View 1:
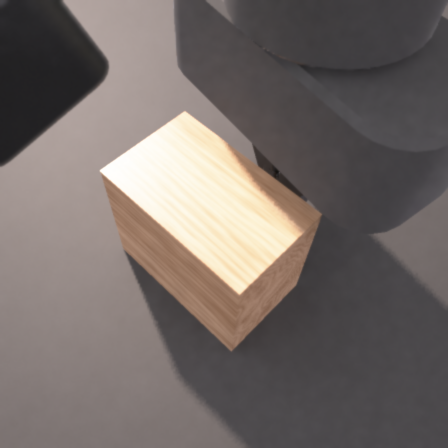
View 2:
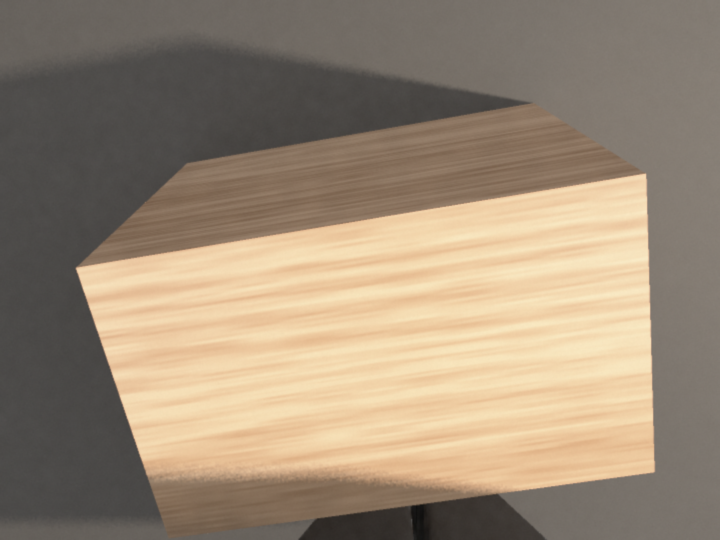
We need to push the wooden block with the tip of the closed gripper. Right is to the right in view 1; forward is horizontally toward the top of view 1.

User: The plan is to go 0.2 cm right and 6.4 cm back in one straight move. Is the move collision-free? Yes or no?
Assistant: No
